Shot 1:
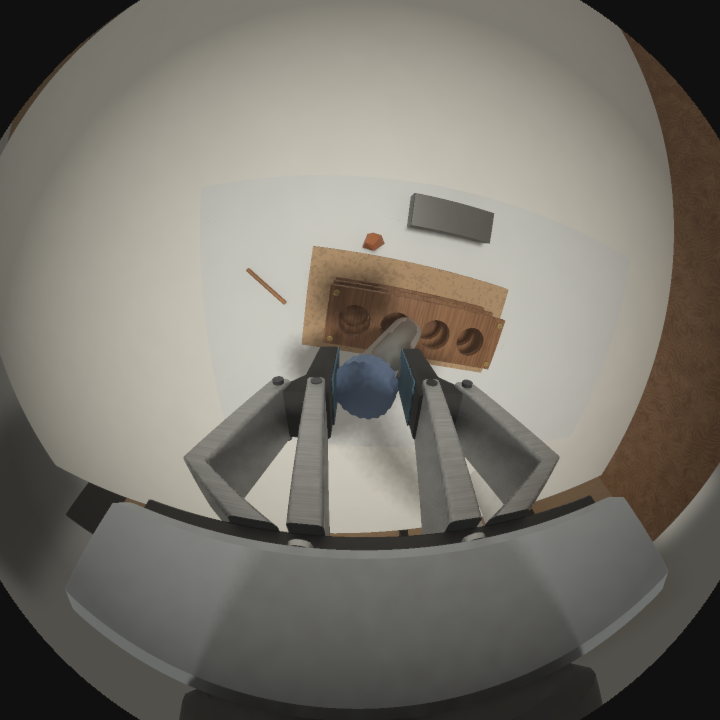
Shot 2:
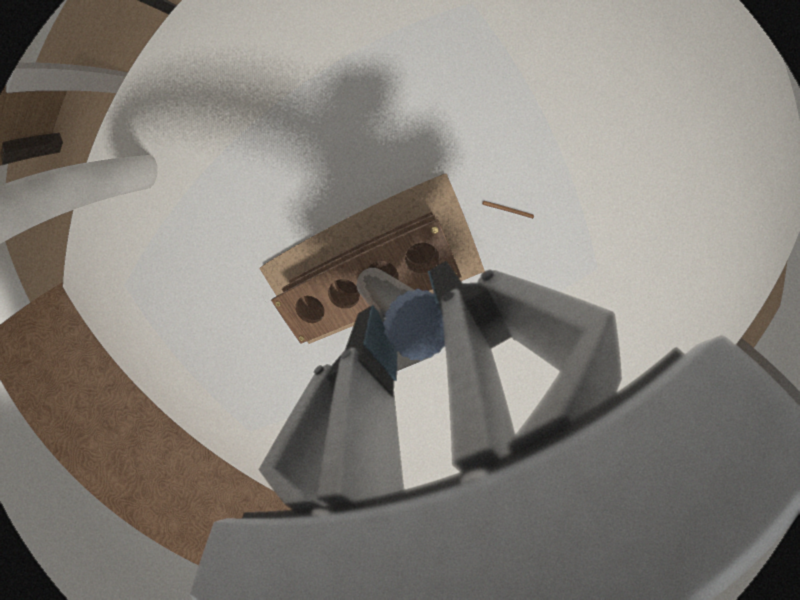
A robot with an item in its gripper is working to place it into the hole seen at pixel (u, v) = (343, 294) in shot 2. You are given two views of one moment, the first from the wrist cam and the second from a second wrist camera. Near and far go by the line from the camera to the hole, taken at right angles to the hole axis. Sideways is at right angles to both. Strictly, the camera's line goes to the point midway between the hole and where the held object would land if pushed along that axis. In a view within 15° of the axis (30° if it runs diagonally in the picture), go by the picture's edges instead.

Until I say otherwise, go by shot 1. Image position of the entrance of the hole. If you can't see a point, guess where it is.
(435, 335)
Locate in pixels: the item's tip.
(406, 331)
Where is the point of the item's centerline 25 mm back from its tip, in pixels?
(399, 341)
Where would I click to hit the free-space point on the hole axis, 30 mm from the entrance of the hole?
(445, 349)
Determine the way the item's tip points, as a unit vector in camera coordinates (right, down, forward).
[0.35, -0.37, 0.86]
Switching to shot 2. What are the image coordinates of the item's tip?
(372, 283)
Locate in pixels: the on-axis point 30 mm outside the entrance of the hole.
(335, 311)
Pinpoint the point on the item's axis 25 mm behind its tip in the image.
(380, 290)
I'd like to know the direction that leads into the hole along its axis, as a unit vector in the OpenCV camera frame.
[0.00, -0.42, 0.91]
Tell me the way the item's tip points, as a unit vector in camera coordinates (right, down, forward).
[-0.32, -0.24, 0.92]
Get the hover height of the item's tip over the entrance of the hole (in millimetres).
5 mm
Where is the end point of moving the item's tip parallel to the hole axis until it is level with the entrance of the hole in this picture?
(372, 281)
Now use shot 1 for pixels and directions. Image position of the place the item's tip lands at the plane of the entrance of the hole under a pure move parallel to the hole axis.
(405, 329)
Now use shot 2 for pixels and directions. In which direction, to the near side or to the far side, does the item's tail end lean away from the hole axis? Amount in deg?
near side, 17°
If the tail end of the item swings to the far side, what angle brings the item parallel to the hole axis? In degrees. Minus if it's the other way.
17
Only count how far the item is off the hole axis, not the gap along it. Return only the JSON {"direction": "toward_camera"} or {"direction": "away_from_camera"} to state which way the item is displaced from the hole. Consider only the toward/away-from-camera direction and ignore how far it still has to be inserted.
{"direction": "toward_camera"}
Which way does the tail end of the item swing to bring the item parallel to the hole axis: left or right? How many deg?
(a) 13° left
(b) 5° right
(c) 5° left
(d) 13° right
a
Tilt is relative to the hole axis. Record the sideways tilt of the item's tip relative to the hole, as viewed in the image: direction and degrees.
Left, 13°
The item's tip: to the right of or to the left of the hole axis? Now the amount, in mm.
right, 18 mm
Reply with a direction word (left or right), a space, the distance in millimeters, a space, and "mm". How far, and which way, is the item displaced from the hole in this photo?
right 18 mm
